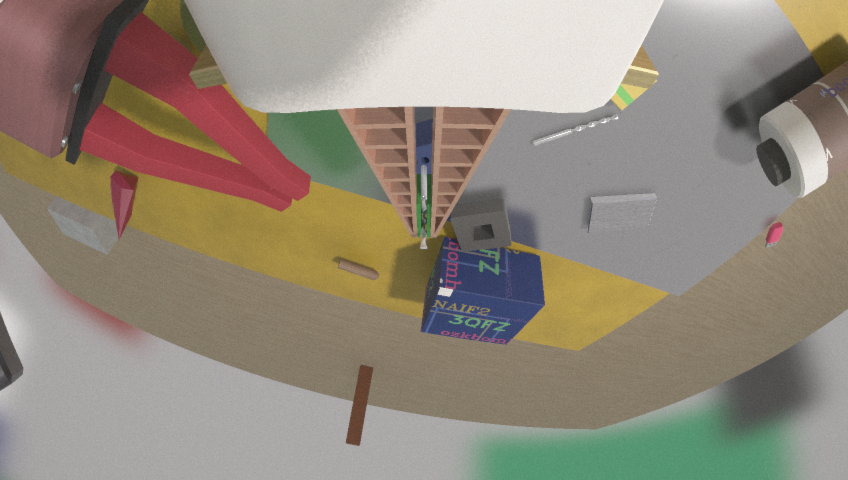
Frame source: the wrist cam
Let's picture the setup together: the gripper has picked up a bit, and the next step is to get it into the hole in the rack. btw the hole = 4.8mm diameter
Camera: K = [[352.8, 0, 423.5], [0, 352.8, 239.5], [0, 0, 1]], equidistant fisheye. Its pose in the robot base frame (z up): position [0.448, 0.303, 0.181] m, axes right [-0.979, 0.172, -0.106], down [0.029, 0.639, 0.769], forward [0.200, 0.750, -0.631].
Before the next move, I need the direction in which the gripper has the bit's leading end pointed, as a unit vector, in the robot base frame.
[0.11, -0.01, -0.99]
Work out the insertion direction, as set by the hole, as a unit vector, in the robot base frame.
[0.00, 0.00, -1.00]
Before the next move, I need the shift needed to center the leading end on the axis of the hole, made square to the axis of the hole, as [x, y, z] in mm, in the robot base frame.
[0.1, 0.6, 0.0]
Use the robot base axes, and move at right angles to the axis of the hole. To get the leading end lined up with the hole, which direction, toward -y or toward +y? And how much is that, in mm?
0.6 mm +y
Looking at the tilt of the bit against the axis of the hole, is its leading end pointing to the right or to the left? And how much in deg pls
6 deg left
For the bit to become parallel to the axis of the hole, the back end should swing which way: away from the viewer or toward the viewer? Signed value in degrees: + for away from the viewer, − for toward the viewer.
1
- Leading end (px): [423, 166]
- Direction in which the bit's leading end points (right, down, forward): [0.00, -0.77, 0.64]
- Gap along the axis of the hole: 6.6 mm
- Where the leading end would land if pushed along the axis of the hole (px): [425, 159]
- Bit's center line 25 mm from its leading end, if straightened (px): [418, 198]
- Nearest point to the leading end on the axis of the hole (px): [423, 167]
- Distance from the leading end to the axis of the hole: 0.6 mm
